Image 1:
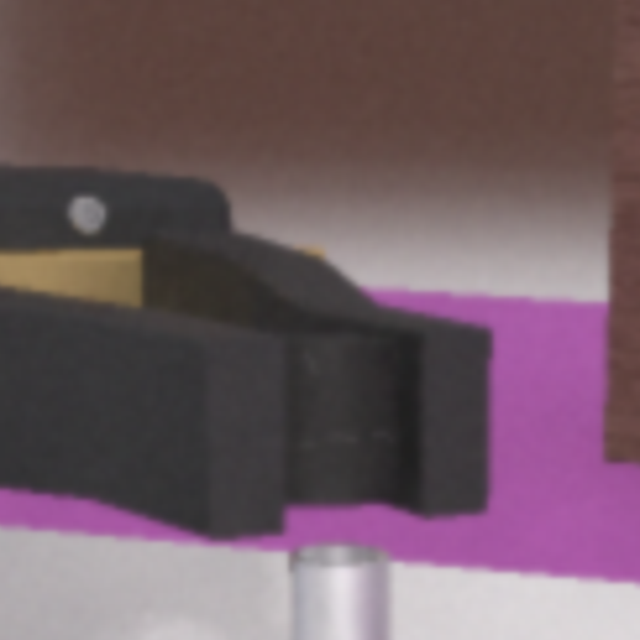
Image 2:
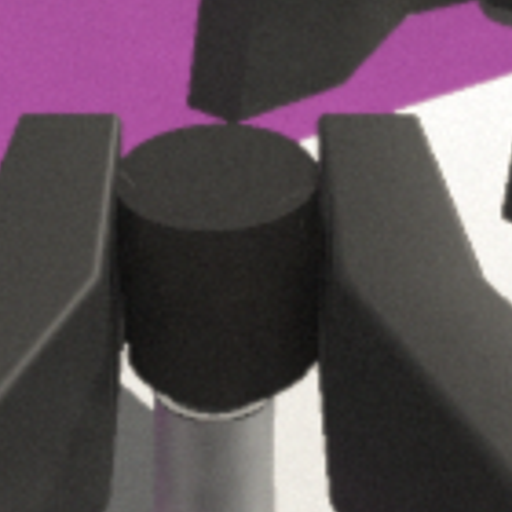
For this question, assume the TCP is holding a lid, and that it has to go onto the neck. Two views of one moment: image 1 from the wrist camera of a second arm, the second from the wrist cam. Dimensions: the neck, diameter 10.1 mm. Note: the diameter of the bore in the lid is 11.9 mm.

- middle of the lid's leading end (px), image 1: (320, 498)
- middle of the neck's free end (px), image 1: (340, 553)
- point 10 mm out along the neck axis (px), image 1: (340, 456)
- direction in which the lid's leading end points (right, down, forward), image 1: [-0.02, 0.98, 0.19]
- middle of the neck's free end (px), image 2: (214, 384)
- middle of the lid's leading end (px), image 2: (223, 347)
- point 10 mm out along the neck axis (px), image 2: (213, 279)
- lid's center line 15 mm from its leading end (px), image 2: (216, 187)
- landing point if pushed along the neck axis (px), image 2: (222, 403)
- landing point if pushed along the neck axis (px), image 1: (320, 549)
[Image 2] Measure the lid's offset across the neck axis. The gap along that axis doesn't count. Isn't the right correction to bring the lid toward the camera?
No
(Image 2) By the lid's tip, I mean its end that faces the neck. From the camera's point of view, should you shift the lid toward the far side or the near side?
The far side
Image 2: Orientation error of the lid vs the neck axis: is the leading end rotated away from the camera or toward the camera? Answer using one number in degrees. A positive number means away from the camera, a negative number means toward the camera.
4
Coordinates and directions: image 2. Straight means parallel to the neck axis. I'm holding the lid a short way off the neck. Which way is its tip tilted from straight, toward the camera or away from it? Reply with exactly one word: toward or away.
away
